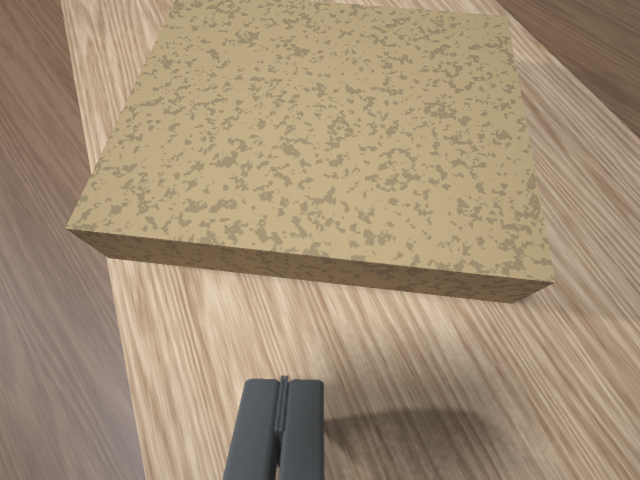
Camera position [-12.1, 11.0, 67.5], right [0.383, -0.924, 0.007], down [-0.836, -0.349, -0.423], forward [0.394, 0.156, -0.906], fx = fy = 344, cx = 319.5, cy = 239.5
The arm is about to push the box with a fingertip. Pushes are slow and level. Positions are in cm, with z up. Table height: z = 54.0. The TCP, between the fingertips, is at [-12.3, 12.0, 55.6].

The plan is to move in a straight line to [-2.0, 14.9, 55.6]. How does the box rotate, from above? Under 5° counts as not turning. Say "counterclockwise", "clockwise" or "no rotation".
no rotation

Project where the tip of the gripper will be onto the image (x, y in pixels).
[323, 134]

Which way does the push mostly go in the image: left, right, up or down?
up

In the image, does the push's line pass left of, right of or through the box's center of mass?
Through it

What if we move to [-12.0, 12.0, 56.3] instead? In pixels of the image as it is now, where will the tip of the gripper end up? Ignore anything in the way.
[287, 383]

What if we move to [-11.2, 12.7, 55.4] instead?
[282, 353]

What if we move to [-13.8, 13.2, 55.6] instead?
[229, 427]

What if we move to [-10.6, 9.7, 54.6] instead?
[367, 373]

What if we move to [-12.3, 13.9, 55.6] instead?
[231, 369]

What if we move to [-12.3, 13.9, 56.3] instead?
[229, 368]

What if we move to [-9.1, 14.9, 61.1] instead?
[207, 189]
